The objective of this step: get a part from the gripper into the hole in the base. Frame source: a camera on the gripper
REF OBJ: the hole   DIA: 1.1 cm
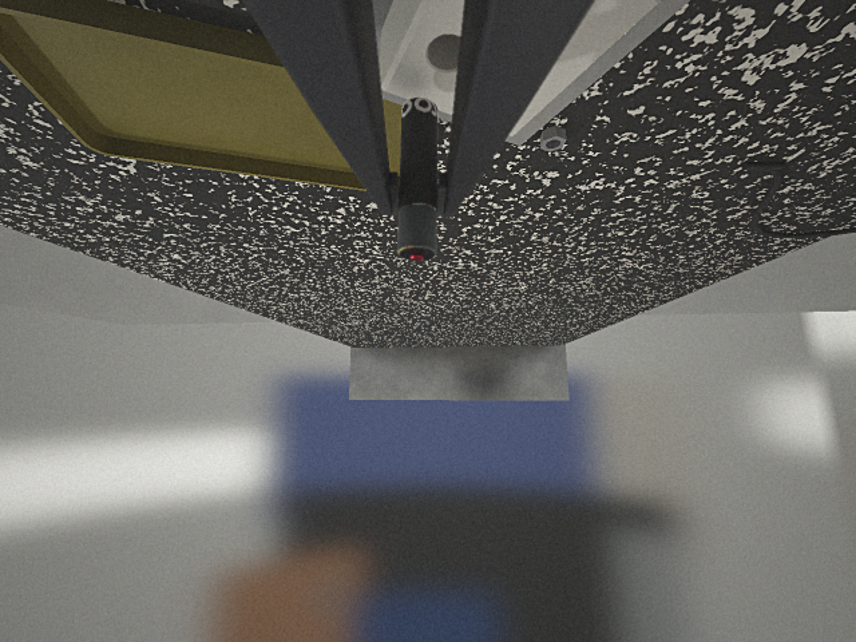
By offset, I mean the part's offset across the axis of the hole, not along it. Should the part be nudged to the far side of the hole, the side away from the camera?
No

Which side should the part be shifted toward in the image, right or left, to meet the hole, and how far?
Right, 7.8 mm

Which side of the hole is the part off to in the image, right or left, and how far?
Left, 7.8 mm
